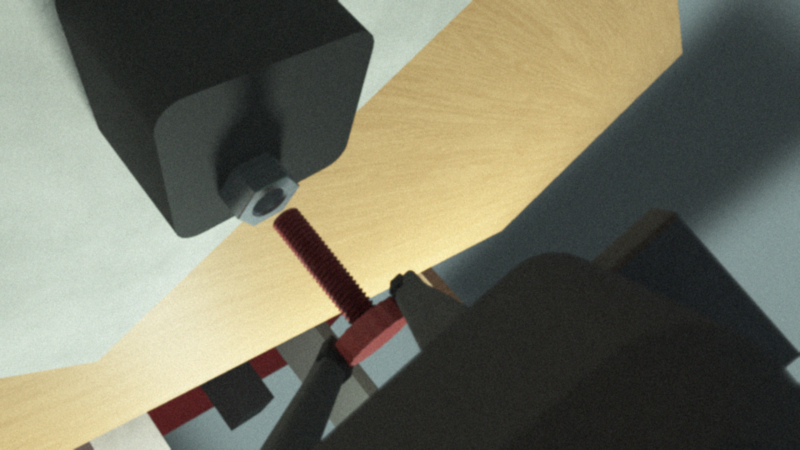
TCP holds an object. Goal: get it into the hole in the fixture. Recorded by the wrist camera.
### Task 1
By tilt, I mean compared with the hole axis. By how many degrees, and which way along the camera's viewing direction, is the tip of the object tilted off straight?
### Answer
2.0° away from the camera

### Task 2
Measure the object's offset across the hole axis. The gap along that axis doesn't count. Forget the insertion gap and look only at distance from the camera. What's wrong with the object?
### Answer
Too far from the camera.

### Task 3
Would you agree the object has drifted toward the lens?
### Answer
No

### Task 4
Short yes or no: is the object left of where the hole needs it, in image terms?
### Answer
No

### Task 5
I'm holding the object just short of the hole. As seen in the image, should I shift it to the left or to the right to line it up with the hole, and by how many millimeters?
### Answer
To the left, 1 mm

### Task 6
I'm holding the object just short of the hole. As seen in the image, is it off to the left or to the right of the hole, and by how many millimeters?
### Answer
To the right, 1 mm
